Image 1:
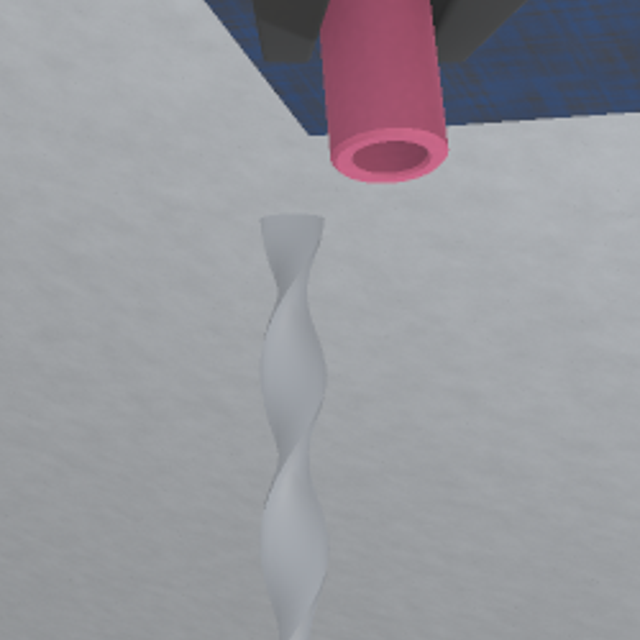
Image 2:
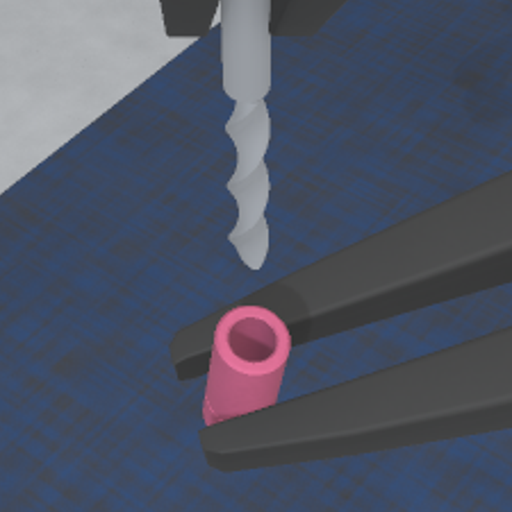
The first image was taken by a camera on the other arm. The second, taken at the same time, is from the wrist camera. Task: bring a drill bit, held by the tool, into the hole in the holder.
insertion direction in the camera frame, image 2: [0.05, 0.60, 0.80]
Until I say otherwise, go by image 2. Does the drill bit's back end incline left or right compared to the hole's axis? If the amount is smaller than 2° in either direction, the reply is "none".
left
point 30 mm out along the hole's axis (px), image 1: (431, 558)
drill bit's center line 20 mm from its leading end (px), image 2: (247, 166)
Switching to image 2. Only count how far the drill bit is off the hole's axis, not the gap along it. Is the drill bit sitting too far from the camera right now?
Yes
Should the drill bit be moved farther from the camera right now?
No
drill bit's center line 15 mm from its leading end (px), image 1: (293, 421)
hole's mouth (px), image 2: (252, 338)
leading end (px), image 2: (248, 254)
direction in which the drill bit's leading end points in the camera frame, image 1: [0.05, -0.90, 0.44]
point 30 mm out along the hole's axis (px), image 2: (278, 217)
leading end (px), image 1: (292, 218)
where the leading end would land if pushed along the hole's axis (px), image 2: (244, 275)
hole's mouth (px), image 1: (389, 159)
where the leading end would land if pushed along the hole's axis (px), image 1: (287, 148)
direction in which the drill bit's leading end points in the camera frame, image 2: [0.14, 0.62, 0.77]
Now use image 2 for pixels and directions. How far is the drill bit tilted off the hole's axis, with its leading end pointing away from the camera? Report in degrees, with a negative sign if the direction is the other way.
-0.2
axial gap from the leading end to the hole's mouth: 5.8 mm
